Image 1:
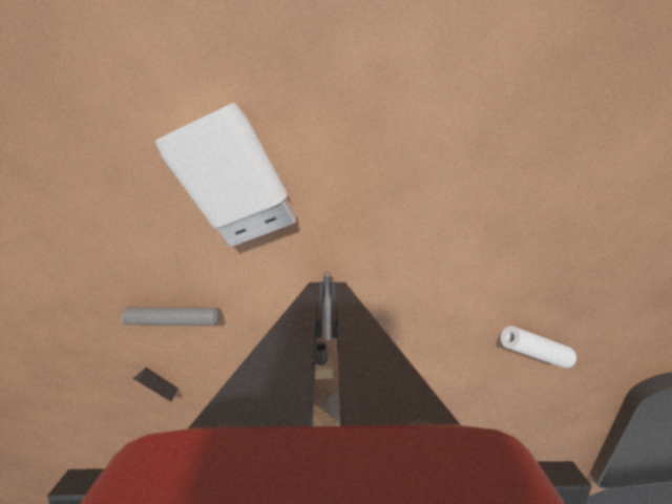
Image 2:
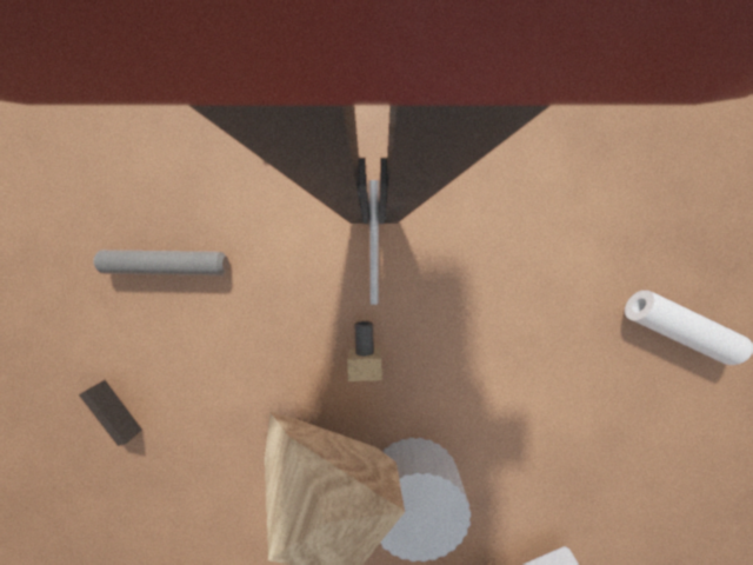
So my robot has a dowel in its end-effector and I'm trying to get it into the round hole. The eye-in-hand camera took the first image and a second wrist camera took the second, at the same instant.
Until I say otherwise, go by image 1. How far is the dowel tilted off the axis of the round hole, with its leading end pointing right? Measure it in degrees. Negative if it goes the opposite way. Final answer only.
-2

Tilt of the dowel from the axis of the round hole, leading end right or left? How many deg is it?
Left, 2°

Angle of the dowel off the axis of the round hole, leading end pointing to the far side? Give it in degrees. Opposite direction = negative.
+1

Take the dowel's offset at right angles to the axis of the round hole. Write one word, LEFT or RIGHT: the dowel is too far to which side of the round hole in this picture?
RIGHT

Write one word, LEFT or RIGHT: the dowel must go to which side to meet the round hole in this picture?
LEFT
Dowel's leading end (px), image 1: (327,337)
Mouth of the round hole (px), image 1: (320,346)
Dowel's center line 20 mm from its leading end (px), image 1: (327,313)
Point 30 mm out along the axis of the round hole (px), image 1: (317,311)
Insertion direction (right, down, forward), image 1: [0.02, 0.82, 0.57]
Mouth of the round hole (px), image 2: (363,323)
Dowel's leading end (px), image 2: (373,303)
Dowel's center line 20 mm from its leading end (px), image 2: (373,254)
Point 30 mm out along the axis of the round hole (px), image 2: (360,250)
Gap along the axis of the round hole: 8.3 mm
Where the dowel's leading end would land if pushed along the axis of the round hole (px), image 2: (374,322)
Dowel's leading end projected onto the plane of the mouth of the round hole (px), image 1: (327,346)

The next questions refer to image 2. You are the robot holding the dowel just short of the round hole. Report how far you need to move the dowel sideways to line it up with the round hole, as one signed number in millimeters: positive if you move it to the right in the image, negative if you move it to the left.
-4.5 mm
